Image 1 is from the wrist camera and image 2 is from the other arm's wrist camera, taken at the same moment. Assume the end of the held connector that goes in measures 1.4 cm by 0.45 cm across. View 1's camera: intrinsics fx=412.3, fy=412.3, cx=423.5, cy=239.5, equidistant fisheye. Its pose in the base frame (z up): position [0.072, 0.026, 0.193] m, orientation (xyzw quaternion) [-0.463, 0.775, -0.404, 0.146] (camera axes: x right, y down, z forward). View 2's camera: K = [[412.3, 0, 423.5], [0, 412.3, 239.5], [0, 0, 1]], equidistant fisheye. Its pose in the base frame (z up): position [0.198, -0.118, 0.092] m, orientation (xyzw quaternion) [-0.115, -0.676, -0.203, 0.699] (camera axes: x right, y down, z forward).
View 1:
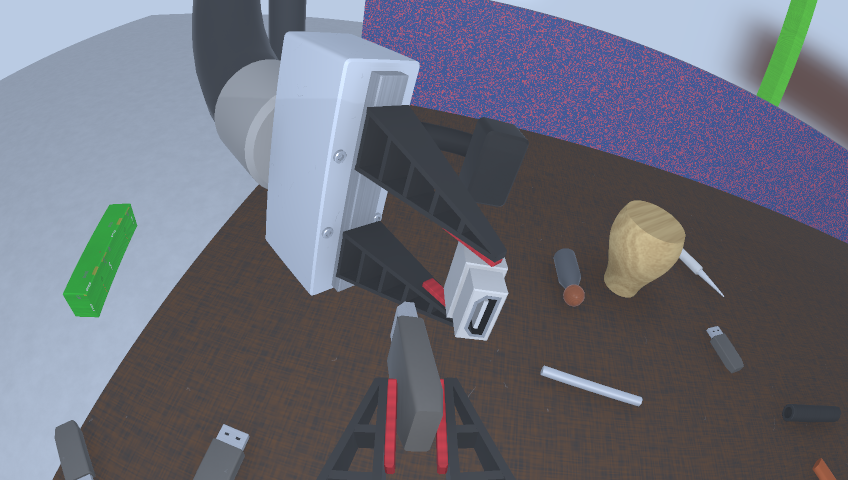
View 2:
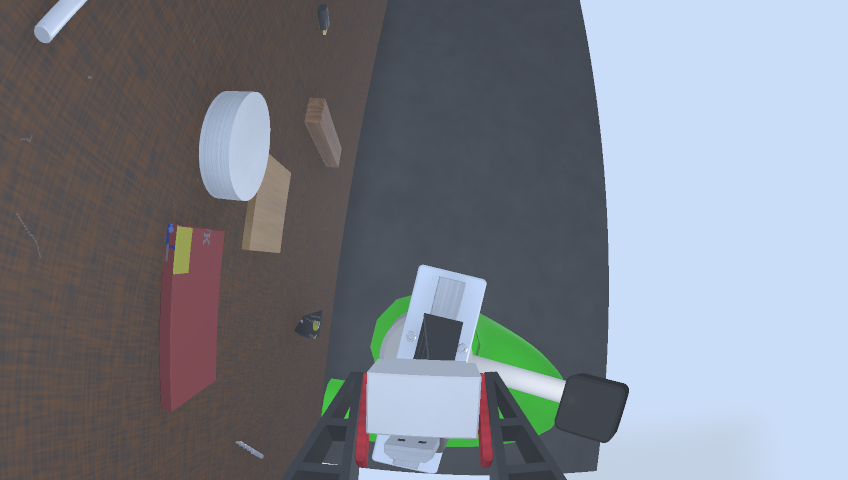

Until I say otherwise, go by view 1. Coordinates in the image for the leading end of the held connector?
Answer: x=401, y=321

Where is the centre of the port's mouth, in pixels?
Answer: x=481, y=317

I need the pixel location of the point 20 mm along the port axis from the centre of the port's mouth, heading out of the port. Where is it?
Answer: x=491, y=370

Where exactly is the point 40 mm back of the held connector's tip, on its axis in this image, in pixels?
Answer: x=421, y=425

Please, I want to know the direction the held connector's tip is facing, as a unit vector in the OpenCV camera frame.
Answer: [-0.15, -0.38, 0.91]

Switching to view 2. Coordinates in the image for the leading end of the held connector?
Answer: x=407, y=454

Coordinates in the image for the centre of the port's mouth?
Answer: x=426, y=378

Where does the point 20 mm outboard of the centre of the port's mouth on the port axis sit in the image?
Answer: x=428, y=363

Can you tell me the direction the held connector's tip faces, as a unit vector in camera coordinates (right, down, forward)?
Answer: [-0.25, -0.03, -0.97]

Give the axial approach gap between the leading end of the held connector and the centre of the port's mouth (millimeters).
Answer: 1.6 mm

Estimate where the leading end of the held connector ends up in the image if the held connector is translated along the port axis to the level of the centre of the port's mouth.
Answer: x=407, y=456

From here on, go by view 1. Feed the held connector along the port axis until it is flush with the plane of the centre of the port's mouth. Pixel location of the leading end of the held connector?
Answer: x=401, y=317

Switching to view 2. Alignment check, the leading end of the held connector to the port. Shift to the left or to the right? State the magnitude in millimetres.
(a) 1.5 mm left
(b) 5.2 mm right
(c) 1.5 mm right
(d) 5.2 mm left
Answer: c

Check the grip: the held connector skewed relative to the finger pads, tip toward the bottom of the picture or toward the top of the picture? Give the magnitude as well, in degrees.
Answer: Down, 7.8 deg

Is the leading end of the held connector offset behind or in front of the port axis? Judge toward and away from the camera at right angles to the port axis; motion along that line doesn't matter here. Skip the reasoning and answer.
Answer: Behind

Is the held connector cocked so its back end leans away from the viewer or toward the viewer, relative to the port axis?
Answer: Toward

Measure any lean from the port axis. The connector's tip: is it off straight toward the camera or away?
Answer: Away, by 6.0°.

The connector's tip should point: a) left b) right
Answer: b

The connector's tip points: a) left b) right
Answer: a

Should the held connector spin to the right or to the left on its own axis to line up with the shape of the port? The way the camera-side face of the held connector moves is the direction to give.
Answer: Right

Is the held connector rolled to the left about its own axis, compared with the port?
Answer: Yes
